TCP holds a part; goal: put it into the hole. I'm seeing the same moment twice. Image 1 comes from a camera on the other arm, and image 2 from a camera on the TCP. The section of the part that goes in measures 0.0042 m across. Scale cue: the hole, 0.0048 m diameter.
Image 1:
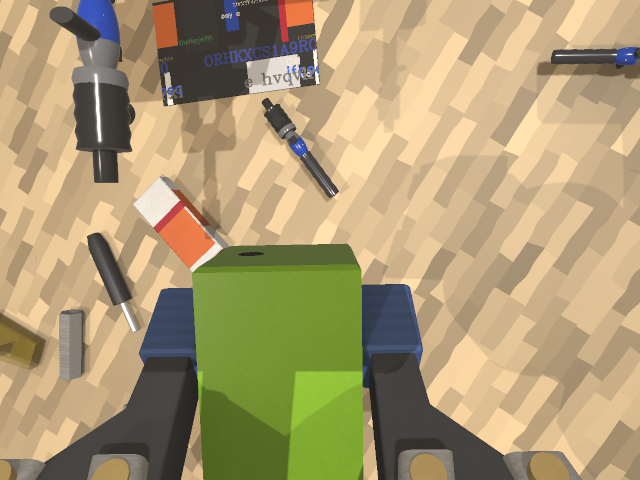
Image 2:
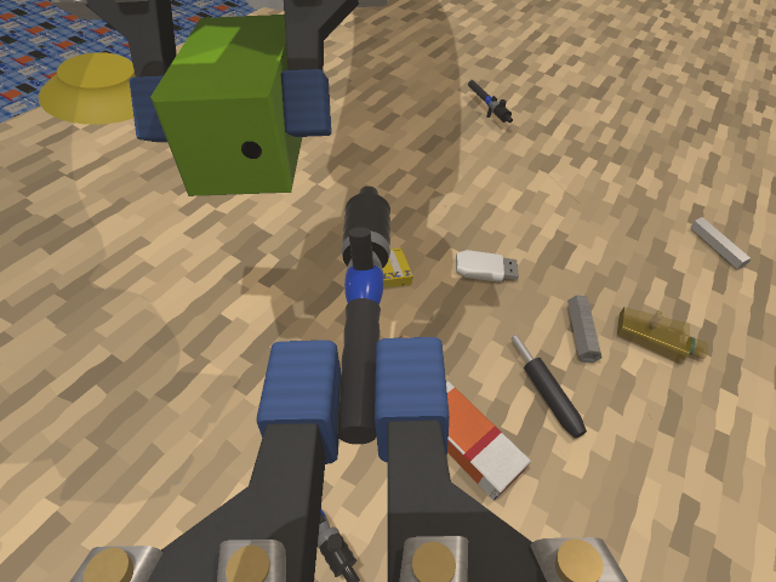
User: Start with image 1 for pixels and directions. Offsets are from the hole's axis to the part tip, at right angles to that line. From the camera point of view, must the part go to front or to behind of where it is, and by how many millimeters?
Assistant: To front, 12 mm
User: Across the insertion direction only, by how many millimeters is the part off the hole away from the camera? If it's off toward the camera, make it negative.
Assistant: +12 mm
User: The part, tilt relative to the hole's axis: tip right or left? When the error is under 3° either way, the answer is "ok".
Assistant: ok
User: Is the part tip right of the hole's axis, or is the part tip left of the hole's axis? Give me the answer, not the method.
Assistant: Left
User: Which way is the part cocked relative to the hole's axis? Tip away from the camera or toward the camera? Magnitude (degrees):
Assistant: Toward, 1°
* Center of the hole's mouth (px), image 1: [251, 254]
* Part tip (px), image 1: [106, 182]
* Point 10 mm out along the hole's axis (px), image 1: [249, 199]
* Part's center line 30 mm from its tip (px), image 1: [97, 18]
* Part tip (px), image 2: [368, 193]
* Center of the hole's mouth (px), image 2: [251, 150]
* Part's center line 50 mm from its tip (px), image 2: [359, 388]
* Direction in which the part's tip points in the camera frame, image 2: [0.01, -0.74, 0.67]
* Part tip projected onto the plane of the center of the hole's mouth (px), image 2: [369, 158]
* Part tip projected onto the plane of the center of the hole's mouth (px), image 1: [112, 253]
